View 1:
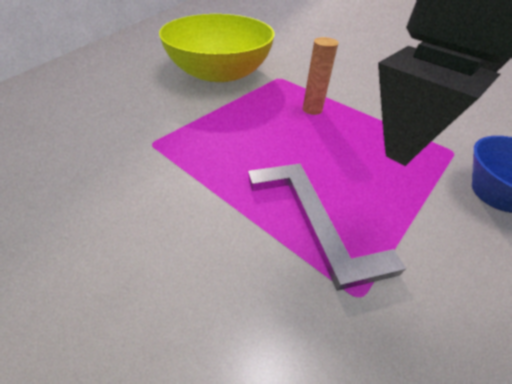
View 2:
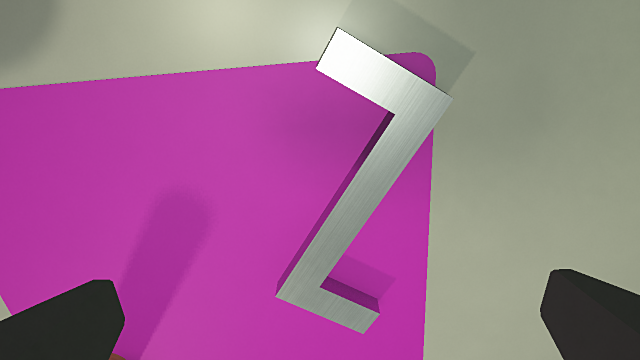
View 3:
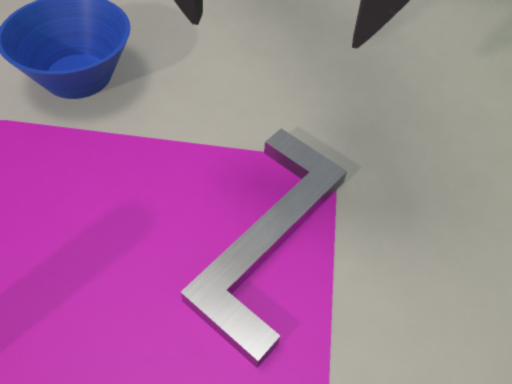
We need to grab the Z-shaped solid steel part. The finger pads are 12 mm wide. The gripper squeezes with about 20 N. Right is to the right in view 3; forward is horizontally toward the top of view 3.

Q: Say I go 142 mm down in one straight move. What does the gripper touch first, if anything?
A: The Z-shaped solid steel part
